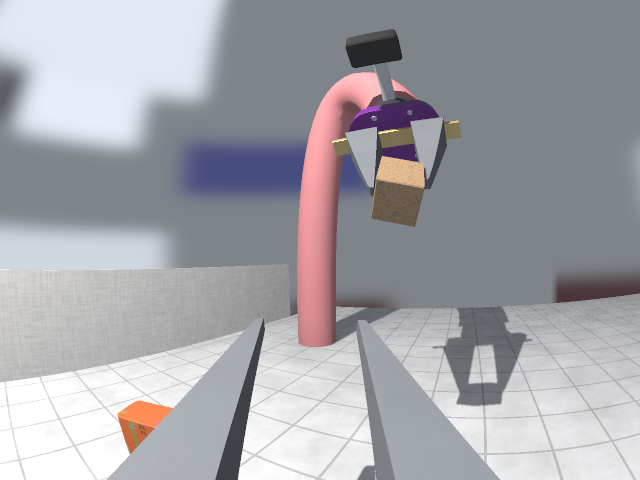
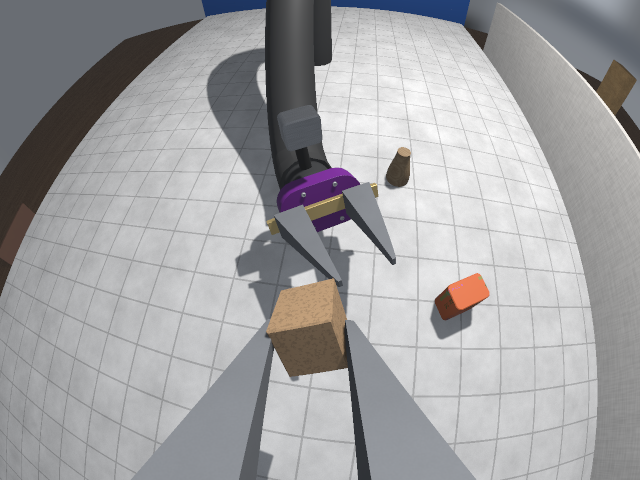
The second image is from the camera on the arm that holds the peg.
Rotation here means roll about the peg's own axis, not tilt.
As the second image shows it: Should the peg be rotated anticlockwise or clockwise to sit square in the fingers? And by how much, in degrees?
18° clockwise

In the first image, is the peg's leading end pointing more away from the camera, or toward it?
toward

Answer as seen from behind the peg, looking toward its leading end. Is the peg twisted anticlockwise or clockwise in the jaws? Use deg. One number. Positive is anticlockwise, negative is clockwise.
+18

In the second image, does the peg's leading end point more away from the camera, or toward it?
away

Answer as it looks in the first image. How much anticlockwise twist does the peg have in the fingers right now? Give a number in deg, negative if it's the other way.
-18

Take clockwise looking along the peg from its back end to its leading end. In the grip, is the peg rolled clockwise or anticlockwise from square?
anticlockwise
